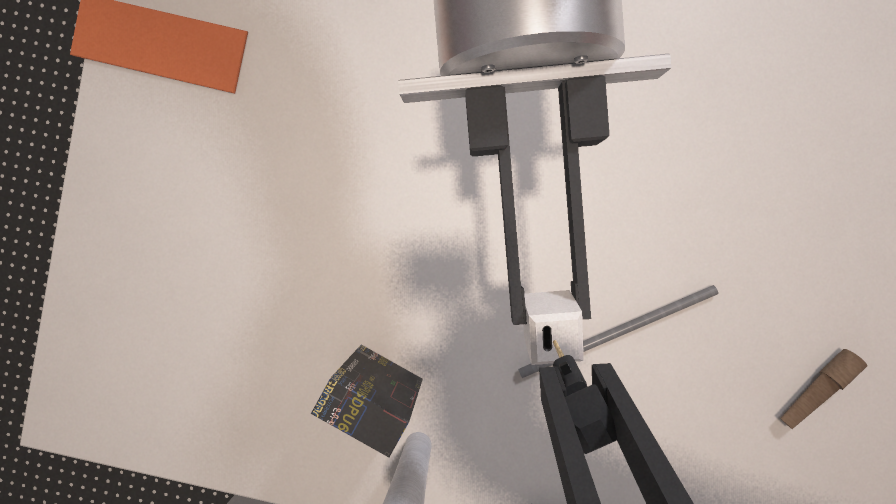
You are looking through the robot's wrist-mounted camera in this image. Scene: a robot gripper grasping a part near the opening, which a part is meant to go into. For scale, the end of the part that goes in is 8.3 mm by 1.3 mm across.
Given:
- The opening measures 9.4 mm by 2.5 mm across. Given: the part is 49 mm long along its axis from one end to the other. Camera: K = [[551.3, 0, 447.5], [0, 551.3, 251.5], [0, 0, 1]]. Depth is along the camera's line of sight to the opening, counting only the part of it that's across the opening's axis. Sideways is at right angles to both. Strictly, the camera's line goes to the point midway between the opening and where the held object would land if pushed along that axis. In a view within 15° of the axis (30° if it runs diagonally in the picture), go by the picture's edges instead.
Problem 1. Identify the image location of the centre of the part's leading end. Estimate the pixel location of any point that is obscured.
(559, 350)
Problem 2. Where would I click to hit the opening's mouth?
(547, 338)
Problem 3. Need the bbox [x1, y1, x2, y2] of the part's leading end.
[552, 339, 566, 361]
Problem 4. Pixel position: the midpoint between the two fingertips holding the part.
(575, 381)
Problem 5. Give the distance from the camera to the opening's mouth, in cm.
21.0 cm
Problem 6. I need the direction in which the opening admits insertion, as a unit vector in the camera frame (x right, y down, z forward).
[0.02, -0.26, 0.96]
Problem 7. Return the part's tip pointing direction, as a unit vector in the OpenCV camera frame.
[0.02, -0.23, 0.97]
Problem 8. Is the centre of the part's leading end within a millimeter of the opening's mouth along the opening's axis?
no
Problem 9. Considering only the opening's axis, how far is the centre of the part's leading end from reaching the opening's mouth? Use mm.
26.9 mm
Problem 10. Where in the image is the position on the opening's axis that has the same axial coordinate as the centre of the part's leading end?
(560, 373)
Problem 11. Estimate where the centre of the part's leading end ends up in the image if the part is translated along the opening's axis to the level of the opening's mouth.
(546, 318)
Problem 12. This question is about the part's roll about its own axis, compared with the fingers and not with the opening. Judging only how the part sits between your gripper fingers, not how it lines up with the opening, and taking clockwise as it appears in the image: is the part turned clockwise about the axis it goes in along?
No
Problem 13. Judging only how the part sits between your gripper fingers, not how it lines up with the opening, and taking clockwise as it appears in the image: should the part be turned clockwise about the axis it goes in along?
Yes
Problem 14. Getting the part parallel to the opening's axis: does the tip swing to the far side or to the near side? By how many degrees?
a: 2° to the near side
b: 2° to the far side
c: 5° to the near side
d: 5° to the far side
a
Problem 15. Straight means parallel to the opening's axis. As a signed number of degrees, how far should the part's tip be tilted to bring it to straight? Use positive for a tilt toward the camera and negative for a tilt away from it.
+2°
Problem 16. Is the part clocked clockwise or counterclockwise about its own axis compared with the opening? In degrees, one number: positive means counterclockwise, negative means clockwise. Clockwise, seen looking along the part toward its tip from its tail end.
23
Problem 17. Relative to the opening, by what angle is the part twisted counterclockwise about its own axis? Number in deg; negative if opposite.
23
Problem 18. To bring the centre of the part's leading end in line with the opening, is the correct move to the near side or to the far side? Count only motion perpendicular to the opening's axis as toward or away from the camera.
far side
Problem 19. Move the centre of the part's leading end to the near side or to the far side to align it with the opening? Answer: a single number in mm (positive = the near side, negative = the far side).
-7.6
